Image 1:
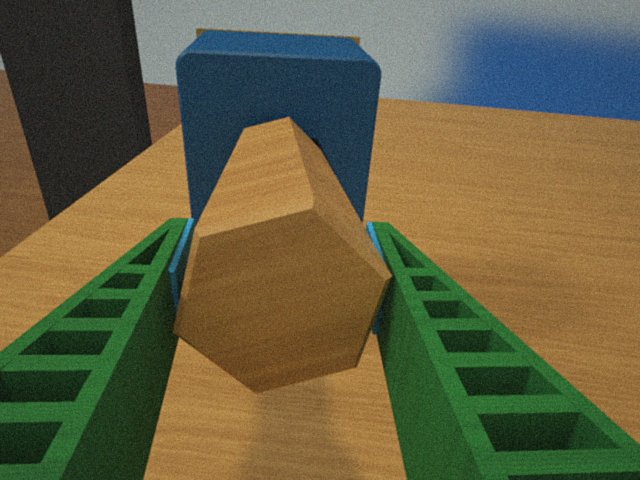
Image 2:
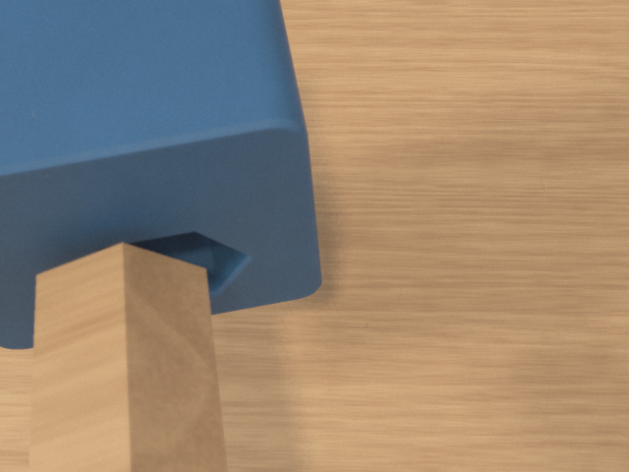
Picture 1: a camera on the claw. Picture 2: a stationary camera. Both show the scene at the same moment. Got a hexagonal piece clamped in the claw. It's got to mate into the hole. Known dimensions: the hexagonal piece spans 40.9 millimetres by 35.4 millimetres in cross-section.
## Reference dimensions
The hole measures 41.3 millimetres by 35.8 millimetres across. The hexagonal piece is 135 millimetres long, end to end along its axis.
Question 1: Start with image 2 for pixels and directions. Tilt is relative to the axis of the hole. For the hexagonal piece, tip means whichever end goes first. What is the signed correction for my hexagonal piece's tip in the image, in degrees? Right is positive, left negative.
-2°
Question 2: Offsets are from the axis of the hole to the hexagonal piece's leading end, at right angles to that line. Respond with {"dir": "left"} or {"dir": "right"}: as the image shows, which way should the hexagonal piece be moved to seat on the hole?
{"dir": "right"}
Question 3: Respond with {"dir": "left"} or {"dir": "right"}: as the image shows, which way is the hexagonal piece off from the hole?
{"dir": "left"}
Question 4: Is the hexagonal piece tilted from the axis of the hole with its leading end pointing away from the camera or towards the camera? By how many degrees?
Away, 10°
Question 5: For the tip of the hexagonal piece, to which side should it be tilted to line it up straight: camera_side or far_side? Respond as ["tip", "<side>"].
["tip", "camera_side"]
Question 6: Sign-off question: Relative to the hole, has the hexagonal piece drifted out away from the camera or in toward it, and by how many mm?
In toward the camera, 8.7 mm
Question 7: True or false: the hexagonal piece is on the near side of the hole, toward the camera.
True
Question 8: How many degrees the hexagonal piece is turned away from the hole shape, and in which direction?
16° counterclockwise
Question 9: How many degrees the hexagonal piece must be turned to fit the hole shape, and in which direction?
16° clockwise
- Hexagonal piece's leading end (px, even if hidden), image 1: [277, 160]
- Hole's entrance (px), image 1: [293, 175]
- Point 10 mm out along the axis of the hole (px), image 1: [293, 183]
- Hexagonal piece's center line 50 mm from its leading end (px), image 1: [278, 188]
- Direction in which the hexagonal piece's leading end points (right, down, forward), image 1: [-0.10, -0.36, 0.93]
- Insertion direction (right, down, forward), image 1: [-0.09, -0.52, 0.85]
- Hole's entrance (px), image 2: [163, 274]
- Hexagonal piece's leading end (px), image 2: [123, 294]
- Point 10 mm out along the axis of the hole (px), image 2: [168, 312]
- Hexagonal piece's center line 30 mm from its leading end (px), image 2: [127, 416]
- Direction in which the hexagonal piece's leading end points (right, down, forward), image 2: [-0.16, -0.79, 0.59]
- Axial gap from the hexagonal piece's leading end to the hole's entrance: 8.0 mm
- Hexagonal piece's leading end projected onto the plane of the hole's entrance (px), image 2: [121, 262]
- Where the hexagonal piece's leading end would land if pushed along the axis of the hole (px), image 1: [277, 154]
